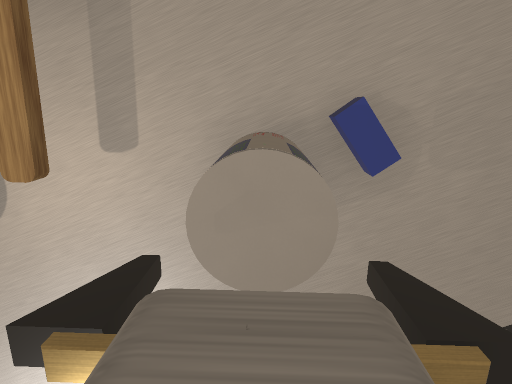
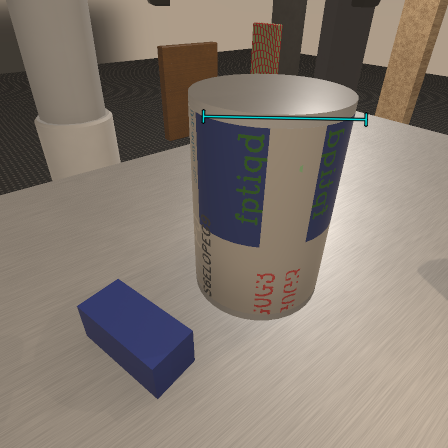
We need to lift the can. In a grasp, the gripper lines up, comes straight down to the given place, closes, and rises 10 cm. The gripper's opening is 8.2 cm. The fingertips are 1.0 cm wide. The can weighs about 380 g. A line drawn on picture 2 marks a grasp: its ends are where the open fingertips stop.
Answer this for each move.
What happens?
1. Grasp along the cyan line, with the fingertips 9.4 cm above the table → A finger hits the can on the way in.
